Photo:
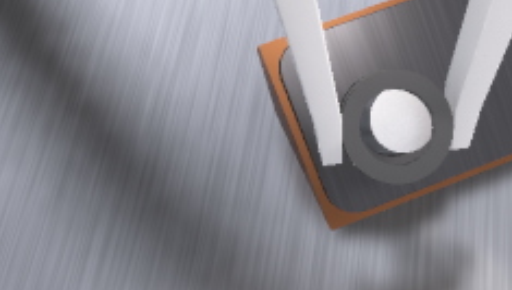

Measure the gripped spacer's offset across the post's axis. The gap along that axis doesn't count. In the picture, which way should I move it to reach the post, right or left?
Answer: right

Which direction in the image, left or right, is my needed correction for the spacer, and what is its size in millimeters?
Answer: Right, 2.9 mm

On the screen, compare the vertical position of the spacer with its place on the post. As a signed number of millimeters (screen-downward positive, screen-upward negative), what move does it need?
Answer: -2.5 mm

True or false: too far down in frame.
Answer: True

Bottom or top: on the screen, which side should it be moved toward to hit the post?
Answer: top
